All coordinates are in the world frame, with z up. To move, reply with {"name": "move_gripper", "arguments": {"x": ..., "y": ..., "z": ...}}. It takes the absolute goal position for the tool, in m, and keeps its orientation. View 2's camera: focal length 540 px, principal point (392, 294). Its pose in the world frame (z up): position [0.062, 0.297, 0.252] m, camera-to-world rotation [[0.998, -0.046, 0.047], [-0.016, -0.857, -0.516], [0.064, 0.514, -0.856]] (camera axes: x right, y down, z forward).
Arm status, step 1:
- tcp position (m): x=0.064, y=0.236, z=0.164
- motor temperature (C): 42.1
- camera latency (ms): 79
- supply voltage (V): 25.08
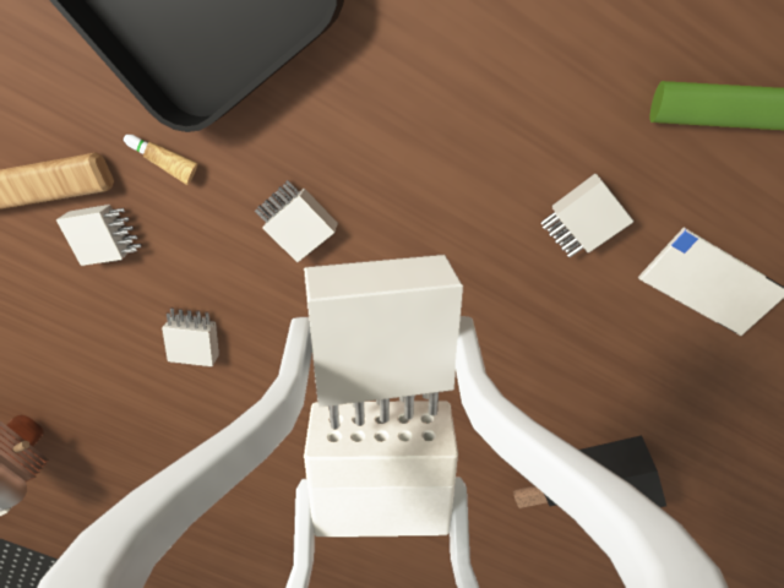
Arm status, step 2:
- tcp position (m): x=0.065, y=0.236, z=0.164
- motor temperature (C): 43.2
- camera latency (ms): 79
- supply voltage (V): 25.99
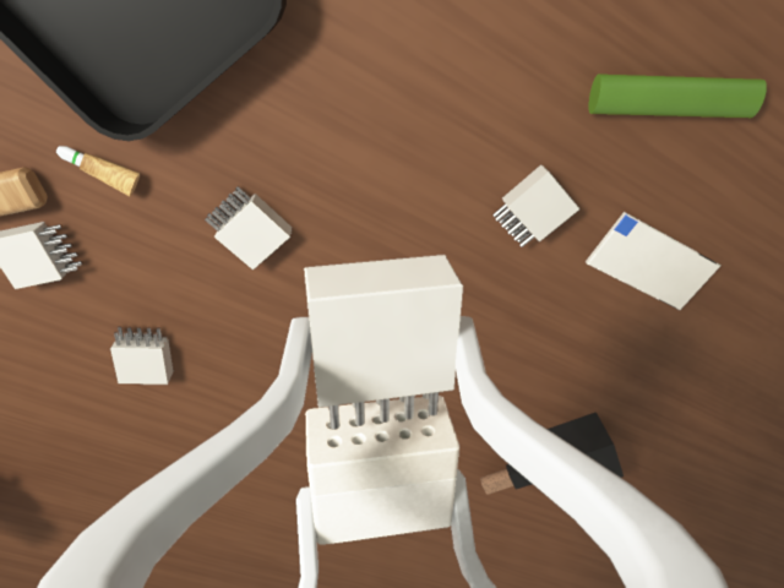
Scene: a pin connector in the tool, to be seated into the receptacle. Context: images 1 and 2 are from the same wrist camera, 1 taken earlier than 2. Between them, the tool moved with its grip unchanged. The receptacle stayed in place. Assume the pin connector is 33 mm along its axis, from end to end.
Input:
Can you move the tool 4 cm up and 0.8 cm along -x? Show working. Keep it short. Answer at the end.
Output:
Now at x=0.065, y=0.236, z=0.164
Move by x=-0.008, y=0.000, z=0.040
x: 0.065 - 0.008 = 0.057
y: 0.236 + 0.000 = 0.236
z: 0.164 + 0.040 = 0.204
=> {"name": "move_gripper", "arguments": {"x": 0.057, "y": 0.236, "z": 0.204}}
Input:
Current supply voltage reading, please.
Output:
25.99 V
